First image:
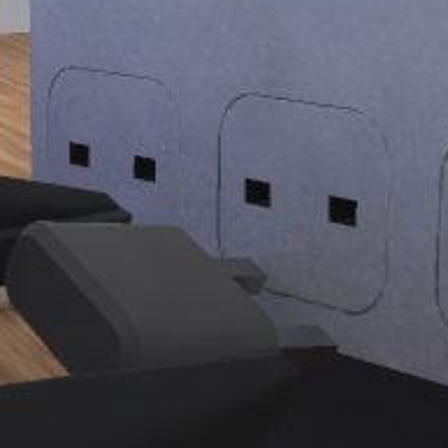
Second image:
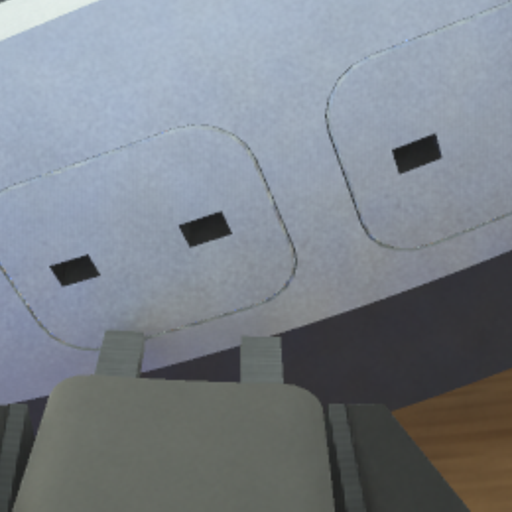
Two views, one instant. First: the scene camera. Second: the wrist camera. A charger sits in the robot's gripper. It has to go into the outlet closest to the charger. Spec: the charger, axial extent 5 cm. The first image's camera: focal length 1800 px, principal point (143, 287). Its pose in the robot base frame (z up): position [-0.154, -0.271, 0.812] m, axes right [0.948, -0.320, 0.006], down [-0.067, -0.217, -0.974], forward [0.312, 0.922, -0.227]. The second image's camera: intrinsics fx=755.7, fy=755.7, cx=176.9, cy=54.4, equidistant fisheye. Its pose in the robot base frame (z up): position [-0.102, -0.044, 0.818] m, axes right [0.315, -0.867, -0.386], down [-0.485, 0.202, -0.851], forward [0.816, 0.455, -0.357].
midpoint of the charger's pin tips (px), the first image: (290, 309)
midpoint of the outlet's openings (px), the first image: (299, 201)
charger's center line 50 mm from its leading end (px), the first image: (60, 314)
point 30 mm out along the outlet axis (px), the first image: (166, 221)
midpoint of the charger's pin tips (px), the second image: (192, 341)
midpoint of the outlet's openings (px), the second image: (138, 251)
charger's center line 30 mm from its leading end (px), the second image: (179, 477)
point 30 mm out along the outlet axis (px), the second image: (126, 398)
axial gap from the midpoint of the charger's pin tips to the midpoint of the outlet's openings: 3 mm
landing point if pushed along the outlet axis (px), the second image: (192, 331)
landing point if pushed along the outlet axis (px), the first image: (300, 307)

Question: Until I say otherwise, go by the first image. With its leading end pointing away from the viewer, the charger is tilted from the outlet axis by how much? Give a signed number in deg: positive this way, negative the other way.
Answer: +1

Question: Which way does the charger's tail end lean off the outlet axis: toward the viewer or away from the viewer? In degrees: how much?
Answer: toward, 1°

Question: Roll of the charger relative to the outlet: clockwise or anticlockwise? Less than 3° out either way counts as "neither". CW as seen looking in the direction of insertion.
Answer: clockwise

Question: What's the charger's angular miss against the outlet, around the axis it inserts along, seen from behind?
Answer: 23 degrees clockwise

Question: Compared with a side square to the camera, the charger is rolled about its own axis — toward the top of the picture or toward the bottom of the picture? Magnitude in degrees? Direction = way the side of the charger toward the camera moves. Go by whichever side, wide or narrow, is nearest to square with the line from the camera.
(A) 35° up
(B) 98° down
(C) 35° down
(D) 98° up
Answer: C

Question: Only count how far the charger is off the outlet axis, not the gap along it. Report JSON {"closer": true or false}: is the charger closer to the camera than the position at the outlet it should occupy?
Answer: {"closer": false}

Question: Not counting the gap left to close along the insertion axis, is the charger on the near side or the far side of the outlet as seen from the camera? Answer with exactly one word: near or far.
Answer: far

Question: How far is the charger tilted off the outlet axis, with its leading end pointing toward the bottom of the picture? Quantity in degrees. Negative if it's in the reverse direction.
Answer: +7
